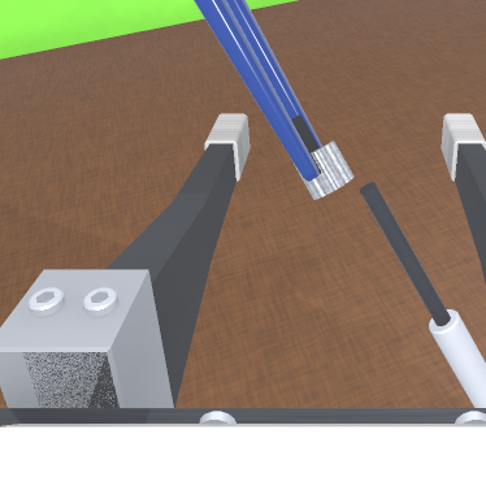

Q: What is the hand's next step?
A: Tilt the held dial's tail end 14° toward the viewer, pivoting on its leading end. Move the held dial 9.5 mm to the right and 1.2 mm away from the viewer. Then guide it straight on.
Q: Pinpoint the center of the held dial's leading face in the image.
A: (334, 188)
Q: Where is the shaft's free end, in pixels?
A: (367, 187)
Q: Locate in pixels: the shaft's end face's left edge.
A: (359, 191)
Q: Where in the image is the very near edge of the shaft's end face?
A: (369, 190)
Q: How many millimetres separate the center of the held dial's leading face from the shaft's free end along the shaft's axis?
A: 6.1 mm
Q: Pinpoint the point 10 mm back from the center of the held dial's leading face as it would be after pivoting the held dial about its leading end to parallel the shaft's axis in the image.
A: (319, 162)
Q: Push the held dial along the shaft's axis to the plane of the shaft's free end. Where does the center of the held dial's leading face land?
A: (343, 203)
